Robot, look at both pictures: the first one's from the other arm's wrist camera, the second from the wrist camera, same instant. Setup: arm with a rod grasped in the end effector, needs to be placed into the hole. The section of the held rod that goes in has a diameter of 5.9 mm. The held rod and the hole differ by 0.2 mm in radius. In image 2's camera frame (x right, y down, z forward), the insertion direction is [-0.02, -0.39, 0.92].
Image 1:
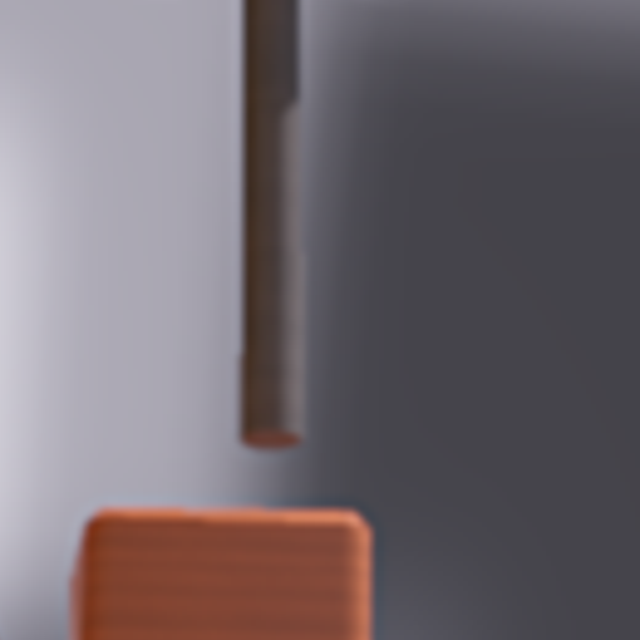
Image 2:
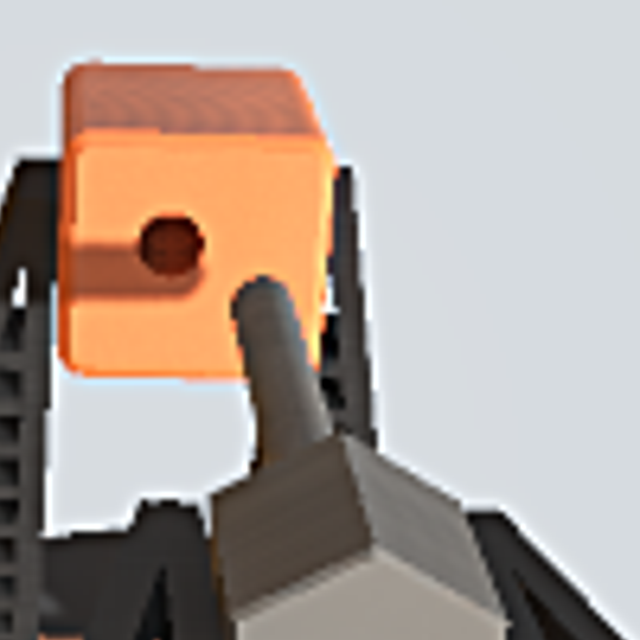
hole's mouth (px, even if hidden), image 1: (183, 546)
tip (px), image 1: (270, 440)
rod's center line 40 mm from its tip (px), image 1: (270, 54)
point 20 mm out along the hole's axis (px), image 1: (185, 348)
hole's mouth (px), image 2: (170, 245)
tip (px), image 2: (262, 306)
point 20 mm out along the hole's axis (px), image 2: (182, 316)
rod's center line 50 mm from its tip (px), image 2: (321, 536)
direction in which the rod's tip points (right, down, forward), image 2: [-0.02, -0.39, 0.92]
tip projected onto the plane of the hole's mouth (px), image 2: (253, 271)
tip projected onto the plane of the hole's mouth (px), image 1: (270, 542)
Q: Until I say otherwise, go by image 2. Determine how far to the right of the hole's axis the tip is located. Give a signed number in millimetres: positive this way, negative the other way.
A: 7.1
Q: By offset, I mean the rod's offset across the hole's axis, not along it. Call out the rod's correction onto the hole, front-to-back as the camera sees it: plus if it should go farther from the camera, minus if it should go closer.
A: -4.3 mm
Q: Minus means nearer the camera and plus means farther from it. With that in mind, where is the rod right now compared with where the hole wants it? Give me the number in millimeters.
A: +4.3 mm
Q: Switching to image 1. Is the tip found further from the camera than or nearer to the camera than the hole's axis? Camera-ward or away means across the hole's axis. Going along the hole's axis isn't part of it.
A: nearer
